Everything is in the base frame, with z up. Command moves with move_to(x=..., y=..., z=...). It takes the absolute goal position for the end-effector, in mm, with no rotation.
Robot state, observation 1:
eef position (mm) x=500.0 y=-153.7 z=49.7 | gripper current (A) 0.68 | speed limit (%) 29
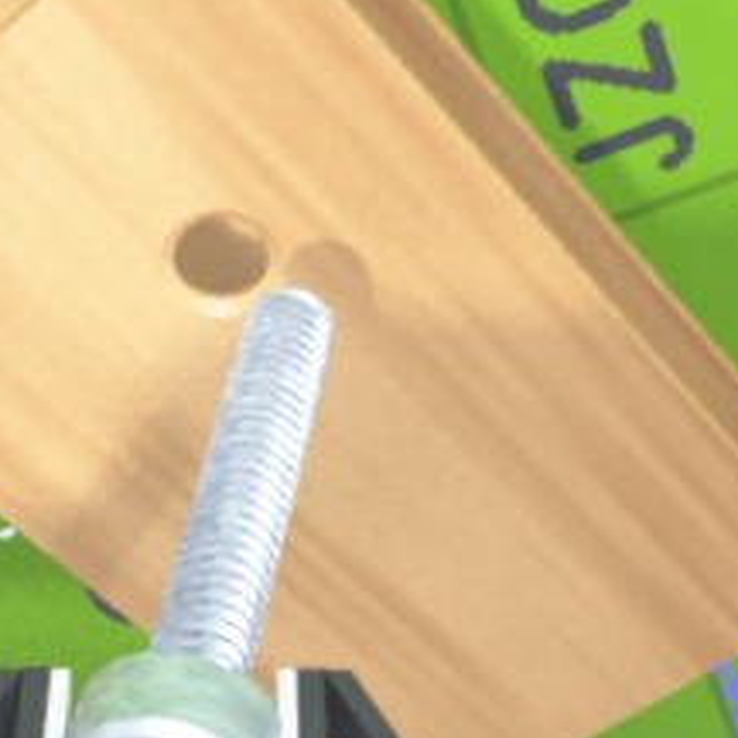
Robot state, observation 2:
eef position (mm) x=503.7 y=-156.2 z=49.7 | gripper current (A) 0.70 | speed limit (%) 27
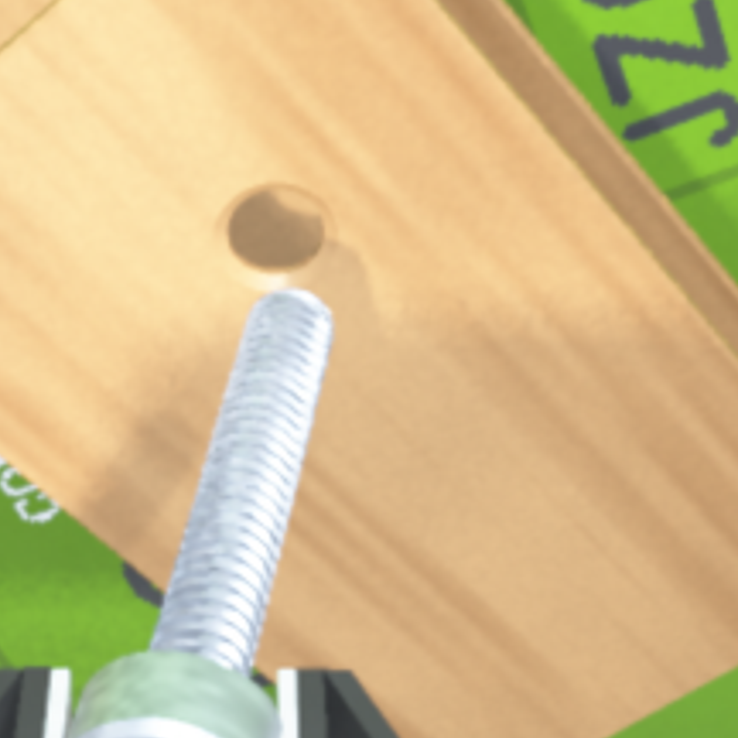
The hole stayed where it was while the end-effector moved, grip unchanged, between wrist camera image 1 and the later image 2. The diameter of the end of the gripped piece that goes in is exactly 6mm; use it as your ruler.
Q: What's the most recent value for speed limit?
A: 27%
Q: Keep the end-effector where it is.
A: move_to(x=503.7, y=-156.2, z=49.7)
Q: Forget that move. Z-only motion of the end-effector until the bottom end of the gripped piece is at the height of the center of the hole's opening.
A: move_to(x=503.7, y=-156.2, z=39.3)
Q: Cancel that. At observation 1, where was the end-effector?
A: x=500.0 y=-153.7 z=49.7
